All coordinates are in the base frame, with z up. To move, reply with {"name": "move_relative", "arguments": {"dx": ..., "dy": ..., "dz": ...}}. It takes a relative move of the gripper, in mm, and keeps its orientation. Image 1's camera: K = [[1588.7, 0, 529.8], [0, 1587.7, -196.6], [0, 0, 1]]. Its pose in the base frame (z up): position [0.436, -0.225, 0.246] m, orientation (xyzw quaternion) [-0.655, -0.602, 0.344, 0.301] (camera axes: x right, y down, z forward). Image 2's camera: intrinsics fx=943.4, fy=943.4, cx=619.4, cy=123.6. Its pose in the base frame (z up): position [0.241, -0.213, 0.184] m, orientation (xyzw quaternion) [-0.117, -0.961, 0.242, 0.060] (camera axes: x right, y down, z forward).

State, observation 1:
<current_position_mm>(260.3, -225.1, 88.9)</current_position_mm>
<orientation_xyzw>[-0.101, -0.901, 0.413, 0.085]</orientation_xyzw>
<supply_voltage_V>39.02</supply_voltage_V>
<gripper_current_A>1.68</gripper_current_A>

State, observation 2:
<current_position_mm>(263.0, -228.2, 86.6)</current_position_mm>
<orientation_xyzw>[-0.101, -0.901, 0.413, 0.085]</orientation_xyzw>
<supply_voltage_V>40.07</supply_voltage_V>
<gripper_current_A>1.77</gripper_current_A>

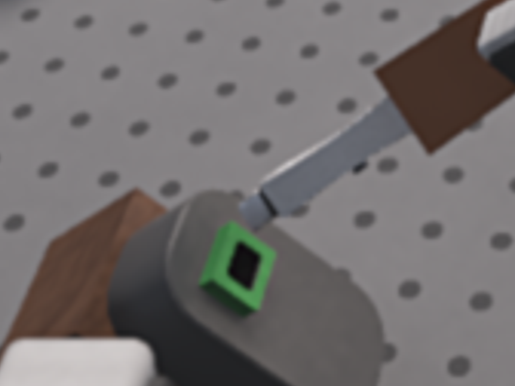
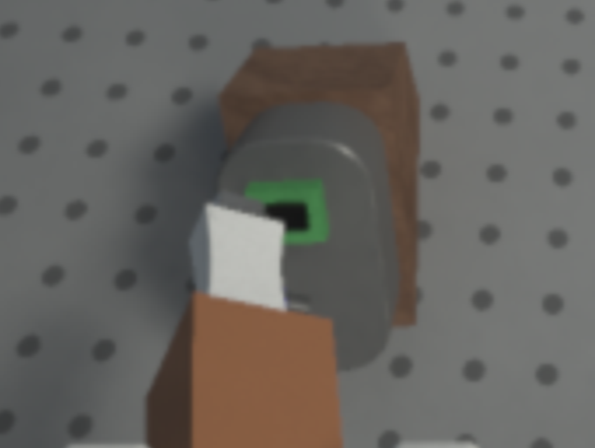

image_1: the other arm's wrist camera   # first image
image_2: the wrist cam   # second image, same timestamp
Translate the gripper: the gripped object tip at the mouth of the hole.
{"name": "move_relative", "arguments": {"dx": -3.3, "dy": -4.9, "dz": -16.1}}

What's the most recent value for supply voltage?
40.07 V

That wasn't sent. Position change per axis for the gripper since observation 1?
(2.7, -3.1, -2.3)
